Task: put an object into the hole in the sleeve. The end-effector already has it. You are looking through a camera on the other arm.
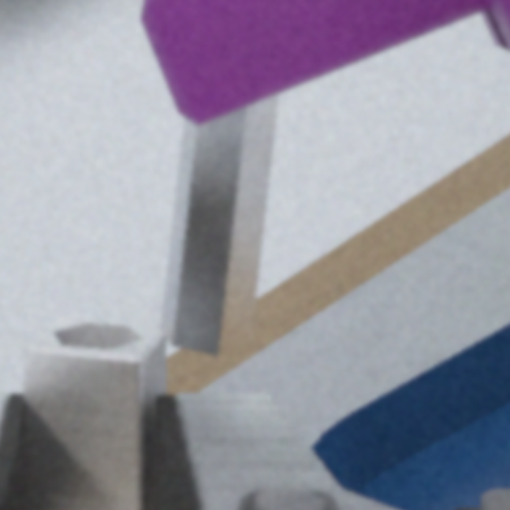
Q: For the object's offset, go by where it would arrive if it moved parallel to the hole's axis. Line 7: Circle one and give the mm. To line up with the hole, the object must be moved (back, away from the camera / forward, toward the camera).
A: Back, away from the camera, 2.8 mm
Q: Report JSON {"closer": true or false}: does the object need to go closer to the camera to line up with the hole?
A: {"closer": false}
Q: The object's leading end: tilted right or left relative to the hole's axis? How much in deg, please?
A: 6.5° left
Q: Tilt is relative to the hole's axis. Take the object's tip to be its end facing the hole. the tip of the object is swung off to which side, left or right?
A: left
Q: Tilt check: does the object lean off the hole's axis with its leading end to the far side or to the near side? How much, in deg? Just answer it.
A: 2.0° to the far side
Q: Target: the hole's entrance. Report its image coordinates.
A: (96, 335)
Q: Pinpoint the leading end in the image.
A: (204, 339)
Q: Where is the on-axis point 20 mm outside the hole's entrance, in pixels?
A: (96, 132)
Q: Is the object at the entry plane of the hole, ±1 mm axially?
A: Yes
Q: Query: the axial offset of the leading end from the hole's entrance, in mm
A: 0.7
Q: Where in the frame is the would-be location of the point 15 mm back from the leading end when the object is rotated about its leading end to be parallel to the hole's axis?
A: (204, 181)
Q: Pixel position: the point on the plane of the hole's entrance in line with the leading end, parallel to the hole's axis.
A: (204, 346)
